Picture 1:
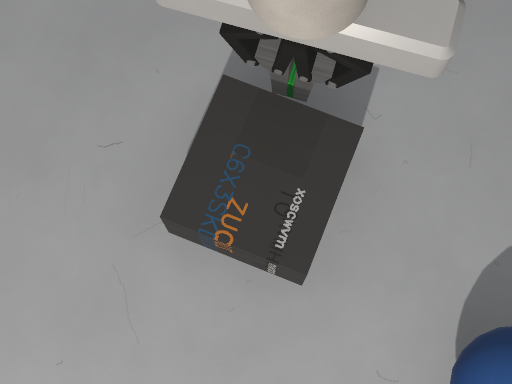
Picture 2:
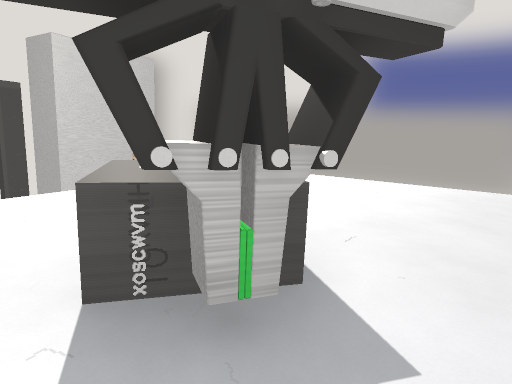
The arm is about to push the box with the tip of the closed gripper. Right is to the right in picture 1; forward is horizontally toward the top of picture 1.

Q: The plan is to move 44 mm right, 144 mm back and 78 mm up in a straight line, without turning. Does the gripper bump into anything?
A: Yes.
